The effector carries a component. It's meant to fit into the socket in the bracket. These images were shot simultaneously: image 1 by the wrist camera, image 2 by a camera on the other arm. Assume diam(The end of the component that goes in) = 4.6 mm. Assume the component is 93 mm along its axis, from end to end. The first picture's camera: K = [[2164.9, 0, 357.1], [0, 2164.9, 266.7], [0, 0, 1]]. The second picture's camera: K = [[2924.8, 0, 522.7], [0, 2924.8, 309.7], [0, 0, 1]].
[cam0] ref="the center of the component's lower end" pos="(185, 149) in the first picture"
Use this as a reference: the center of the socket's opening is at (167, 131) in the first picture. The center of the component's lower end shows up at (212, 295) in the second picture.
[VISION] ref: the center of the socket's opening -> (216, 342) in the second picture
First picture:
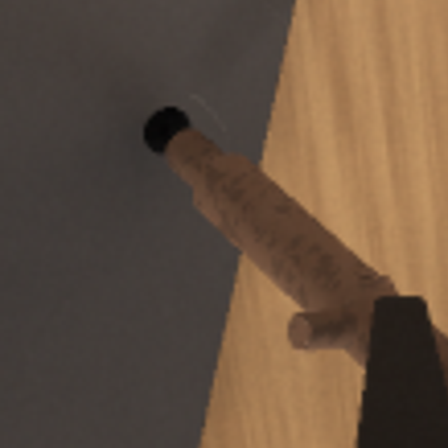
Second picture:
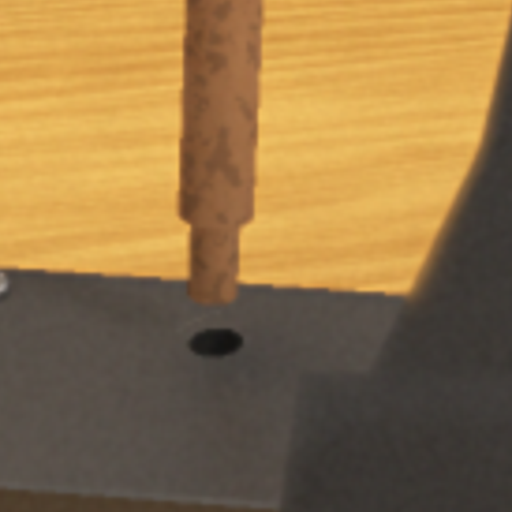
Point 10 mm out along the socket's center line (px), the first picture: (203, 167)
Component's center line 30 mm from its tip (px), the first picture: (343, 295)
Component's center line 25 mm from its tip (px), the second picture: (223, 38)
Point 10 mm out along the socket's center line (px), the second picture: (208, 249)
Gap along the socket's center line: 5 mm
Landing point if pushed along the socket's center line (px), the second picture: (216, 342)
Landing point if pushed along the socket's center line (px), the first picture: (167, 131)
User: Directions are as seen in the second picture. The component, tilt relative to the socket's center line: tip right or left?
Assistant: Left
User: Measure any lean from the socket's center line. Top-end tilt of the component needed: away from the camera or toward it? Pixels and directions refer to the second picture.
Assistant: The top end needs tilting 7° toward the camera.
